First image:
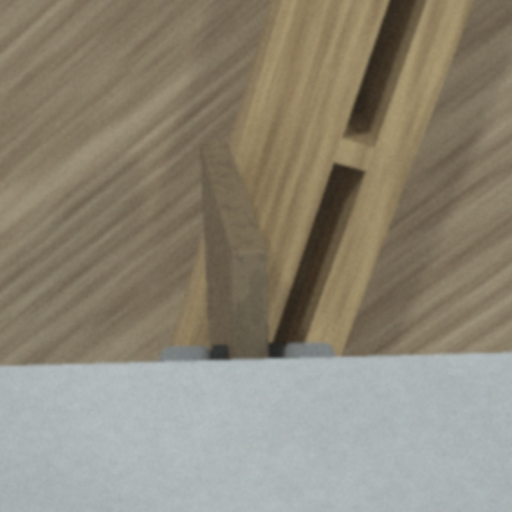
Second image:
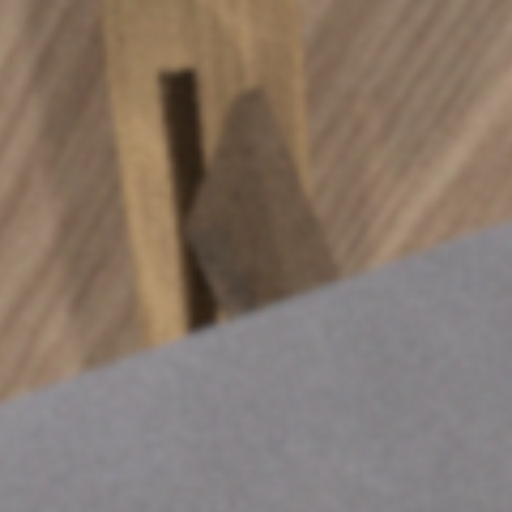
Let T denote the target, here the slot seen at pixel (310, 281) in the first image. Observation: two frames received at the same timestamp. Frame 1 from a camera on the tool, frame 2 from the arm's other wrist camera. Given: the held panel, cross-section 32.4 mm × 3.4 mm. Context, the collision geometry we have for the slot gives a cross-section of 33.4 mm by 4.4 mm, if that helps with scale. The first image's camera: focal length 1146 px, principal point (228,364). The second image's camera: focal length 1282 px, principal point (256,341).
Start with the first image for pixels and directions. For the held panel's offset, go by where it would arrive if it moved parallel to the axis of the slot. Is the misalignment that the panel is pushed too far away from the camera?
No

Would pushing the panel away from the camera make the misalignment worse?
No

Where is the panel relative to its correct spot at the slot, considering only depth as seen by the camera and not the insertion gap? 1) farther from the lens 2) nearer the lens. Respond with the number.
2

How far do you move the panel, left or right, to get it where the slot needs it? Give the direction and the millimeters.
12.0 mm right

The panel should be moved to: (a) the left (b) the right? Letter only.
b

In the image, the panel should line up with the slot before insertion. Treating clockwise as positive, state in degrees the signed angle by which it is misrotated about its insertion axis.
-18°

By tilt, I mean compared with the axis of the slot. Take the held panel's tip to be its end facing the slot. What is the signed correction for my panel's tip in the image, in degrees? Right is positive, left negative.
7°

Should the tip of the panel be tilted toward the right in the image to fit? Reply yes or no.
yes
